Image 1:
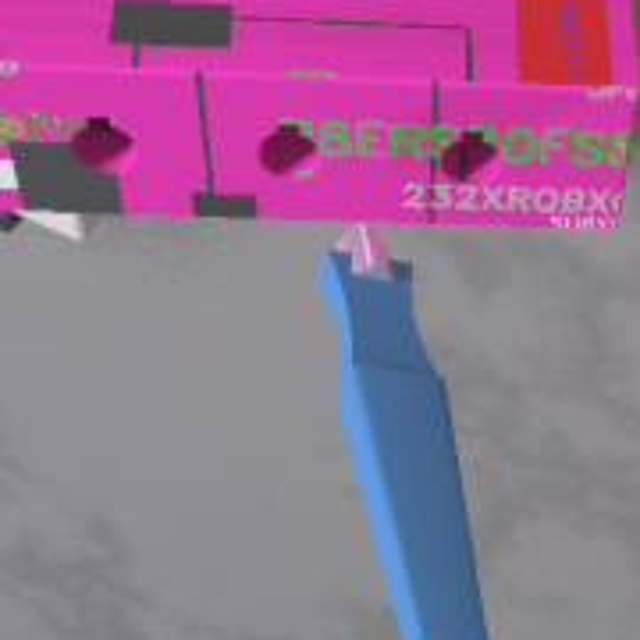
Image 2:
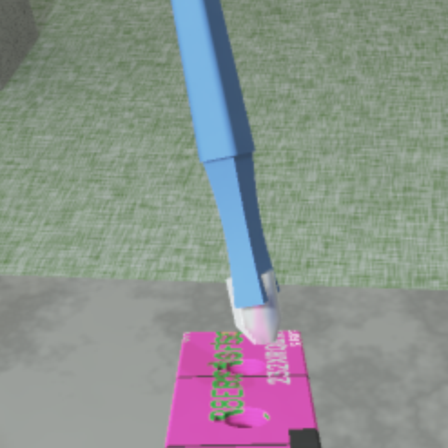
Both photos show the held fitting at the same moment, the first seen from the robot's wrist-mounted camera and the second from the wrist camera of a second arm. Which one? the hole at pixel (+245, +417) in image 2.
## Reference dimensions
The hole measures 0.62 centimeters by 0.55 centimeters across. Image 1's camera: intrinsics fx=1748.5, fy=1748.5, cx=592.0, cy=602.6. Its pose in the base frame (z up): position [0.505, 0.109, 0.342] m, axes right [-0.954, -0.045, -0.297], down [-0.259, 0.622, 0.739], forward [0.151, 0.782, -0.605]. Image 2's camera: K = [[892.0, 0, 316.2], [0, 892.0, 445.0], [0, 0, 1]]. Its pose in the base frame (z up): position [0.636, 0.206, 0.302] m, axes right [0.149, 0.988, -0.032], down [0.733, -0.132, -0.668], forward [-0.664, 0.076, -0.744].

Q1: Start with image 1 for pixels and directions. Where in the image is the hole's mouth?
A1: (289, 156)
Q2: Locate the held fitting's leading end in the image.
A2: (357, 237)
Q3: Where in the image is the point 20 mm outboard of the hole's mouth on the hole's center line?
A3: (281, 327)
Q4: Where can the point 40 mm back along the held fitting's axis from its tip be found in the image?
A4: (427, 555)
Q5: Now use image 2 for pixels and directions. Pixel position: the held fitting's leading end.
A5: (267, 342)
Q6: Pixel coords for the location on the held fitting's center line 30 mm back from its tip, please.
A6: (211, 72)
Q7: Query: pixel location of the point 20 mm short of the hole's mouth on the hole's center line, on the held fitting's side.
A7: (242, 245)
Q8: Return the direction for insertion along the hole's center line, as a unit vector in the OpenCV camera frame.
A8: [-0.02, 0.89, 0.45]
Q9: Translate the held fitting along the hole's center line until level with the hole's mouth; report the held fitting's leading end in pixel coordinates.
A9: (267, 396)
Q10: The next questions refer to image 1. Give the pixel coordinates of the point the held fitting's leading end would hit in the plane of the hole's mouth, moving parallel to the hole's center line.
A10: (358, 180)
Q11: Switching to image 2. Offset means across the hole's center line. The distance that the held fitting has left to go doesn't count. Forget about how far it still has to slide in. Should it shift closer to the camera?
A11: Yes
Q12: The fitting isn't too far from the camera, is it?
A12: Yes, it is.
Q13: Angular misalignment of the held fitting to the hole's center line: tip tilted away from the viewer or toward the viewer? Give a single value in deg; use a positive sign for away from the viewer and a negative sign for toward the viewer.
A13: -8.2
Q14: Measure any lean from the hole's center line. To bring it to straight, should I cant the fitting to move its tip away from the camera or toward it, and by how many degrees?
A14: Tip away from the camera, 8.2°
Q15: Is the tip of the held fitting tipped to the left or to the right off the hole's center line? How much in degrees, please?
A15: right, 11.1°
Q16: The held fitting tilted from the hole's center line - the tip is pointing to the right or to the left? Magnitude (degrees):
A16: right, 11.1°
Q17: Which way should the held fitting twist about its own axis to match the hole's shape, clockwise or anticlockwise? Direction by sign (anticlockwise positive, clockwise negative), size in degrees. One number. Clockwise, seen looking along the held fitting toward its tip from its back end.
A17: 16.2
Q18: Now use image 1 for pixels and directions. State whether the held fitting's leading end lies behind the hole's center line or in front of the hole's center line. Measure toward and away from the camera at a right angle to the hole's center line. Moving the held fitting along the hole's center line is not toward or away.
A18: behind
